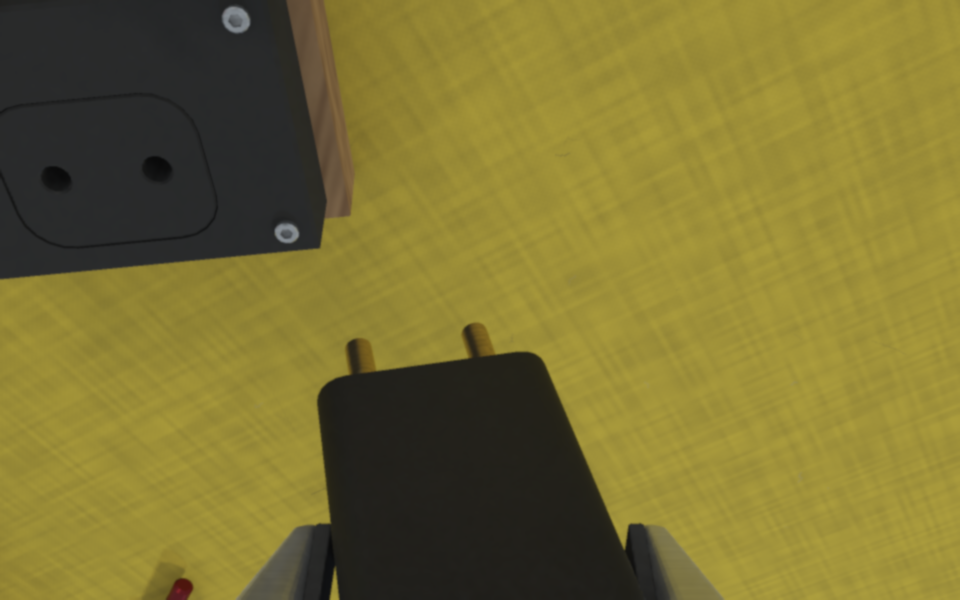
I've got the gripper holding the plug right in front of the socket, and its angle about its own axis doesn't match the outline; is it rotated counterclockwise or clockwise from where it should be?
It's rotated 4° clockwise from where it should be.
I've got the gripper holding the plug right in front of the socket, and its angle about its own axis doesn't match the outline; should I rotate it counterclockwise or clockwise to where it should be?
Rotate it 4° counterclockwise.
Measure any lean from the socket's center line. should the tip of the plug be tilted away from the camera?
no
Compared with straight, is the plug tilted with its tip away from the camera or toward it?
It's tilted with its tip away from the camera.
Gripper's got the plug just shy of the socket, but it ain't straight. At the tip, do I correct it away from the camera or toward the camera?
Toward
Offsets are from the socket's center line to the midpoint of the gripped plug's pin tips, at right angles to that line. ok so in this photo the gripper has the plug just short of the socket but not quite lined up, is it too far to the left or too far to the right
too far to the right
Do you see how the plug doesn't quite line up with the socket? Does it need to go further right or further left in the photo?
It needs to go further left.
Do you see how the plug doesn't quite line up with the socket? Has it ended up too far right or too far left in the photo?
It's ended up too far right.
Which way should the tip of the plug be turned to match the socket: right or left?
Right
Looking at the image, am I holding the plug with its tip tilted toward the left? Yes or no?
Yes
